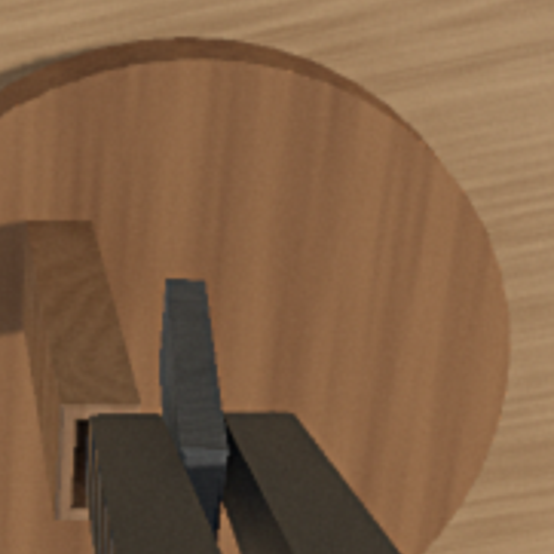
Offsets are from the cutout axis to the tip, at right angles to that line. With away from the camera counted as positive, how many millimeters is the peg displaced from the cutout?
-15 mm
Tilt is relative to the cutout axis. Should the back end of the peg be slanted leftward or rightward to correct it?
It should be slanted rightward.
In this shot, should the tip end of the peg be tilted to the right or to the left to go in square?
It should be tilted to the left.
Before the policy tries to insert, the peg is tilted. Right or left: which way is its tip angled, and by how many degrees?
Right, 5 degrees
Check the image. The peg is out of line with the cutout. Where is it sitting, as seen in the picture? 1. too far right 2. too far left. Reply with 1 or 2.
1
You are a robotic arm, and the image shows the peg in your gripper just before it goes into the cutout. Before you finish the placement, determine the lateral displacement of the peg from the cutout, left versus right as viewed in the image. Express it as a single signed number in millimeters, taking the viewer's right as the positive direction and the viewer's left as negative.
+11 mm
